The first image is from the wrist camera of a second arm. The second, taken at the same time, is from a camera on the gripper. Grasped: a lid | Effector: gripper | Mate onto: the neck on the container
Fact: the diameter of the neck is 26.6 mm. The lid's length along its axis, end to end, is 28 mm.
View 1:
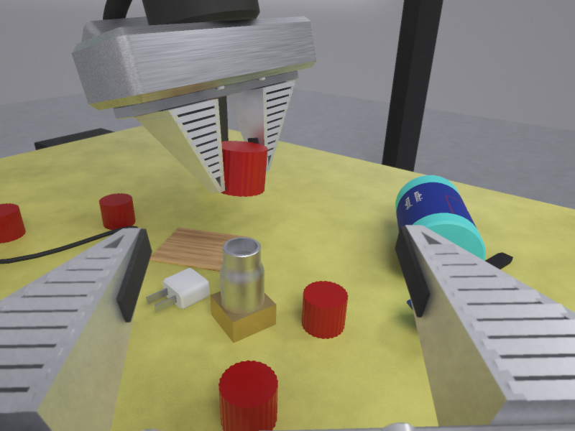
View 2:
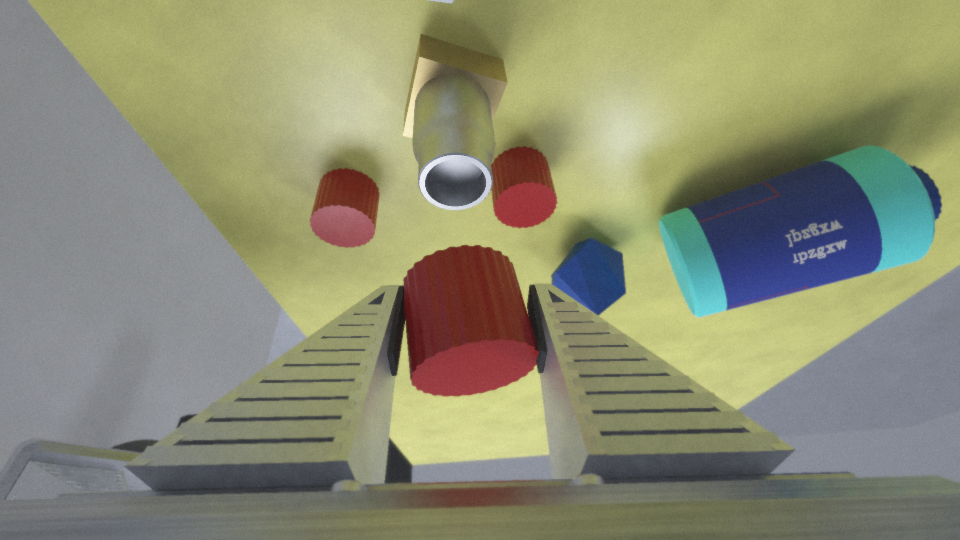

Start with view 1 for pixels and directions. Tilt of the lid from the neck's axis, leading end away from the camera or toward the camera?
toward
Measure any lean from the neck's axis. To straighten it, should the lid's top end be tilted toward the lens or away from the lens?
Toward the lens, 5 degrees.
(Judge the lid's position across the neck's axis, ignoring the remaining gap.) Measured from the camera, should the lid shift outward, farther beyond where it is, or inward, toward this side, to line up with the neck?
Inward
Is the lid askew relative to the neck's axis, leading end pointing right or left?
left
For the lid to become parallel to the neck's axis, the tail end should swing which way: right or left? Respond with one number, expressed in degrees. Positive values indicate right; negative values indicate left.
-4
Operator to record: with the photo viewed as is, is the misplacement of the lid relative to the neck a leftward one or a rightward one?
Leftward
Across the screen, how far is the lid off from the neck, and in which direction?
0.8 mm to the left
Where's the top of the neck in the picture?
(241, 246)
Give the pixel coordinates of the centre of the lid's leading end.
(239, 188)
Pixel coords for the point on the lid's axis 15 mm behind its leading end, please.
(240, 166)
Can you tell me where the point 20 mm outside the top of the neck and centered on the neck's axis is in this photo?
(241, 220)
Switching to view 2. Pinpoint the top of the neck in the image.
(455, 184)
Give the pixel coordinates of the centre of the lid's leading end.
(459, 281)
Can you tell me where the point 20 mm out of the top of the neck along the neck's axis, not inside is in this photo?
(457, 226)
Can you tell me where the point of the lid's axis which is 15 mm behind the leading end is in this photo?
(468, 326)
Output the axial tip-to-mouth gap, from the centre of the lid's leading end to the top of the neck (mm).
43.0 mm
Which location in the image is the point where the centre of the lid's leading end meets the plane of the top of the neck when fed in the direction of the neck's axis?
(455, 182)
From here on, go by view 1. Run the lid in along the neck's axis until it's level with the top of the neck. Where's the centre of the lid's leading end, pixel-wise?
(240, 245)
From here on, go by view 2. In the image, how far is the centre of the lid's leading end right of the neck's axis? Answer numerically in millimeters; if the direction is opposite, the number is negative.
-0.1
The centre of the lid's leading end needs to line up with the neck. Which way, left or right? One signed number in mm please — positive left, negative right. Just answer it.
-0.1
